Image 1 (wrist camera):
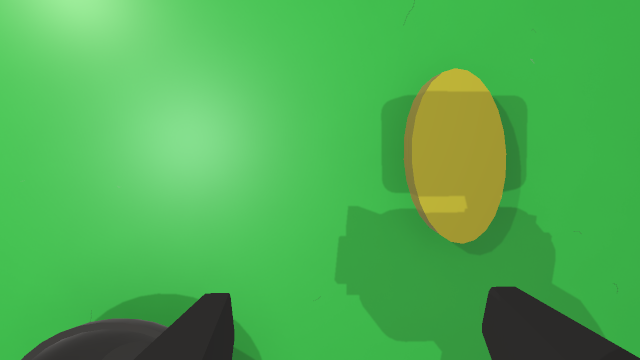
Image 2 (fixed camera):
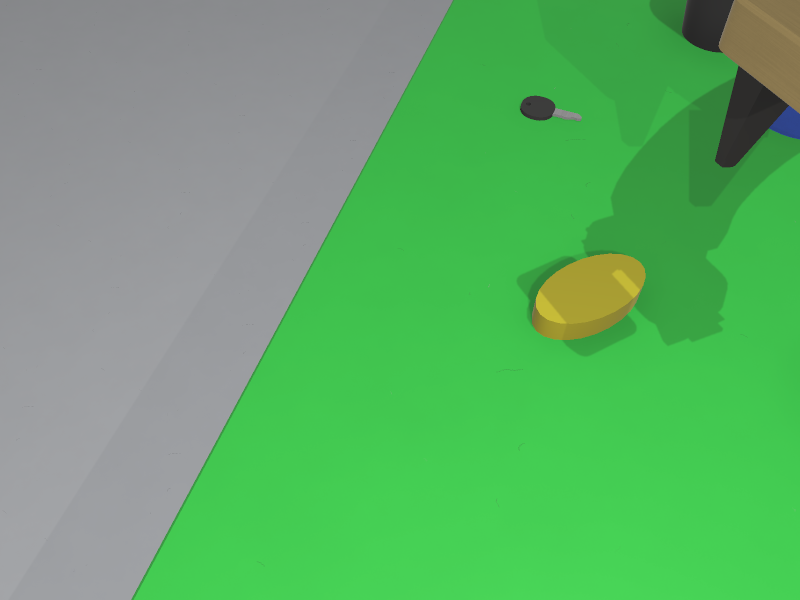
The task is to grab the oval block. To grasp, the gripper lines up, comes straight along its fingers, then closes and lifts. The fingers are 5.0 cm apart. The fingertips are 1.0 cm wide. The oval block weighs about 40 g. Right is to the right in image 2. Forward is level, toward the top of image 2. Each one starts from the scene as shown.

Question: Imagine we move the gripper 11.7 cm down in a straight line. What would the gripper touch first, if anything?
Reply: Nothing

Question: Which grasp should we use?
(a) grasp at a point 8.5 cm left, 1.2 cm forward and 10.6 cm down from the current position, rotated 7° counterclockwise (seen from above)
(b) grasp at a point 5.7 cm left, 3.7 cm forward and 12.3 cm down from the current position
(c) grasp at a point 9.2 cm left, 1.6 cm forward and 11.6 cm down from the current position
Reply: (b)

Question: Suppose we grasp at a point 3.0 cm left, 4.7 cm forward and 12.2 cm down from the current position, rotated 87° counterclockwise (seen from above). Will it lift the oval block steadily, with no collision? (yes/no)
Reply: no

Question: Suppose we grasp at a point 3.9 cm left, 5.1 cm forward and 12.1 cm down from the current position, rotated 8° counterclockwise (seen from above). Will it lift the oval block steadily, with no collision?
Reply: Yes.

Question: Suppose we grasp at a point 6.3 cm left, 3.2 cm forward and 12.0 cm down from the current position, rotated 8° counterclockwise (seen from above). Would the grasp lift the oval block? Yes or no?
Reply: Yes

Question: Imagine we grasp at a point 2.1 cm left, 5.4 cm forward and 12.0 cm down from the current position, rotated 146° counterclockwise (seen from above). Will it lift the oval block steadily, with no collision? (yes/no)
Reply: no

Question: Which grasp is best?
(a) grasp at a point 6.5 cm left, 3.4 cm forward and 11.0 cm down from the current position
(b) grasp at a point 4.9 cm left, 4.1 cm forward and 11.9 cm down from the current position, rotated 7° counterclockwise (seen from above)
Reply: (b)

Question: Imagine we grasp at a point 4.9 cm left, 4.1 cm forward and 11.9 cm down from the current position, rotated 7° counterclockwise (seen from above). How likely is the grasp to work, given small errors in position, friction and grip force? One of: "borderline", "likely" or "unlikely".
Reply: likely

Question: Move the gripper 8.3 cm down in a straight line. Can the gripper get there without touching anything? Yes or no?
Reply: Yes

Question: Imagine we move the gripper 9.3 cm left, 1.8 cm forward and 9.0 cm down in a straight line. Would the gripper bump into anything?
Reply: No.
